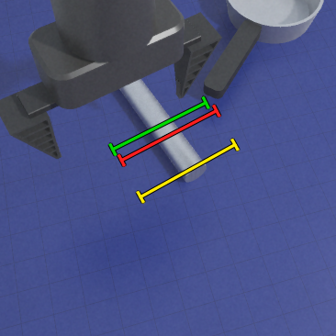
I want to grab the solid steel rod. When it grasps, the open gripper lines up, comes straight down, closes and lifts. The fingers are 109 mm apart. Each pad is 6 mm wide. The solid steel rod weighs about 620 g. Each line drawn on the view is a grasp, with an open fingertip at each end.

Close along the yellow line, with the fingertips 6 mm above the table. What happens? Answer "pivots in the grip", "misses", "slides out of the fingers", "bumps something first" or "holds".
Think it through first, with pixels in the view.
Open fingertips: (140, 197) and (234, 144)
Way in: clear.
The fingers overlap it by 19 mm from their tips.
Width at the pads: 24 mm
Once gripped, the pads press on it head-on.
Weight: about 620 g
Center of mass: (151, 113), 73 mm horizontally from the middle of where it's gripped
That's more twist than the pads can resist.
Answer: pivots in the grip
